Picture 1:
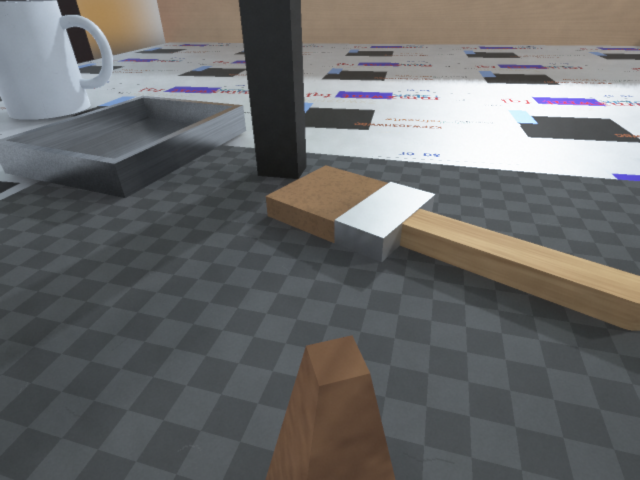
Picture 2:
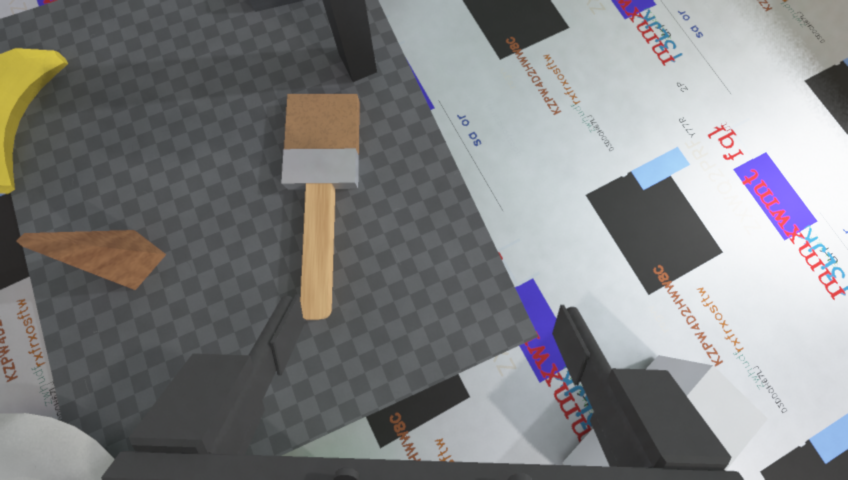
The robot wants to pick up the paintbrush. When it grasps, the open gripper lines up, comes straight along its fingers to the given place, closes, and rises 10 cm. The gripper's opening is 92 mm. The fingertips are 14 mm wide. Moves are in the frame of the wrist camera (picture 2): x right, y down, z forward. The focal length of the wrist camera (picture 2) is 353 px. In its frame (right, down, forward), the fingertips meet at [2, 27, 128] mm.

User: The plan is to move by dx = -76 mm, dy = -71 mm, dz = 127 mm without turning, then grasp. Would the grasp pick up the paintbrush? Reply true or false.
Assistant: true

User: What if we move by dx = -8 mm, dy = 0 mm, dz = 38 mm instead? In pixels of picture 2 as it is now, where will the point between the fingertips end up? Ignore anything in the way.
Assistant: [411, 297]

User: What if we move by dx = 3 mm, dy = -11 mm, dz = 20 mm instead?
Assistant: [436, 277]

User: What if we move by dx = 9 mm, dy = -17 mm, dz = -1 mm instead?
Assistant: [453, 267]

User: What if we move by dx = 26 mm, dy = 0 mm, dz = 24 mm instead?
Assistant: [487, 302]

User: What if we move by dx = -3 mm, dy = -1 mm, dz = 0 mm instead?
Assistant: [421, 310]

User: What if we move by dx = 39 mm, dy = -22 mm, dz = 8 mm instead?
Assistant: [530, 253]

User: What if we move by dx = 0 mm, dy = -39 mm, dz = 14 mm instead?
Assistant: [429, 211]

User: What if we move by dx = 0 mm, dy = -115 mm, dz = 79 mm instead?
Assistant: [427, 89]
